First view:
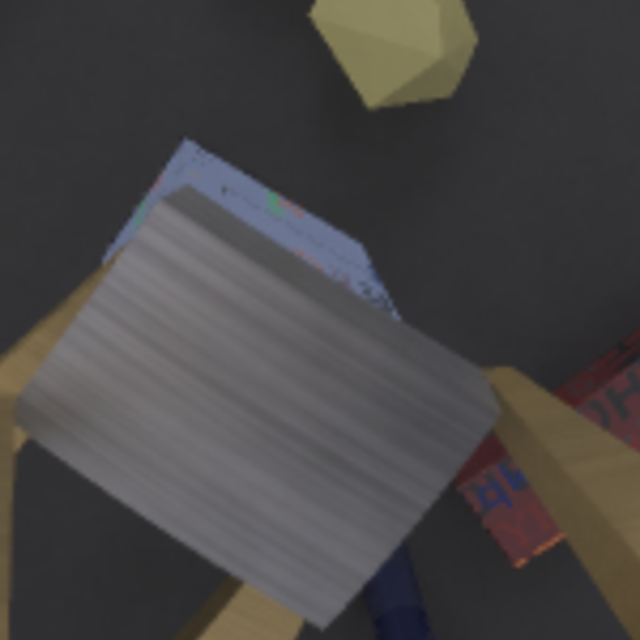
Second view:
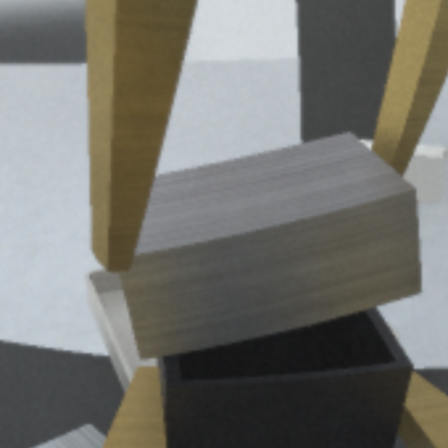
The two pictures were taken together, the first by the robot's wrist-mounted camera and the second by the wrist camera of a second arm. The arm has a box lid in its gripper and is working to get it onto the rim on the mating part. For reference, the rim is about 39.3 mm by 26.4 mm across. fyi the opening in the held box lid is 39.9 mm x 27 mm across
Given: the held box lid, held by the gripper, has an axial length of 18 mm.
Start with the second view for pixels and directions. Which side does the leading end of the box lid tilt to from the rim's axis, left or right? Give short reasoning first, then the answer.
Leading end at (266, 284)
10 mm back along its center line: (258, 233)
If it were straight, that would be at (270, 232)
The difference has a component of 11.8 px left
At about 5.99 px/mm, that's 11.8 / 5.99 = 2.0 mm
Its back end leans asin(2.0 / 10) = 12° that way, so its leading end points right
So: right
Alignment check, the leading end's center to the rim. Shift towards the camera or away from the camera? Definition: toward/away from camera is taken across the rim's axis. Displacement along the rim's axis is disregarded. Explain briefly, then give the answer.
The second view: leading end at (266, 284), rim at (278, 334)
The first view: leading end at (263, 382), rim at (247, 399)
Let g be the gap along the axis, d the offset away from the second view's camera, and s the offset to the right in the second view
s ≈ -2.9 mm
In the second view it looks 8.6 mm out along the axis: 0.83 g + 0.55 d + 0.01 s = 8.6
In the first view it looks -1.9 mm out along the axis: 0.4 g - 0.55 d + 0.73 s = -1.9
Solving: g = 7.2 mm, d = 4.8 mm
So: towards
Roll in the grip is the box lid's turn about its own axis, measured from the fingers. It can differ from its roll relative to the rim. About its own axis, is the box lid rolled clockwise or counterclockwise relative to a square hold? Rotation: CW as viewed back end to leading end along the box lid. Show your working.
Across its leading end, its midline runs from (138, 310) to (388, 252)
Square in the fingers, that would run from (163, 344) to (347, 230)
So it's rolled about 33° clockwise
So: clockwise
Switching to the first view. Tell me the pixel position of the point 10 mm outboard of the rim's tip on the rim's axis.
(250, 430)
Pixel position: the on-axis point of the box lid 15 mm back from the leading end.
(249, 416)
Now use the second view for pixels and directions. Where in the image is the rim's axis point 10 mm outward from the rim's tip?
(283, 284)
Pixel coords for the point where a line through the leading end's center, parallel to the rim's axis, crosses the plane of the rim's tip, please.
(263, 318)
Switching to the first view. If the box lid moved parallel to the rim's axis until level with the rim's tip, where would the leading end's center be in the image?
(260, 361)
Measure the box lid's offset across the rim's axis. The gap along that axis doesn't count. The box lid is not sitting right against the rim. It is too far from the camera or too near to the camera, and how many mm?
Too near to the camera, by 5.2 mm.
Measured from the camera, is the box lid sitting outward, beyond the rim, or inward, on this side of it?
Inward
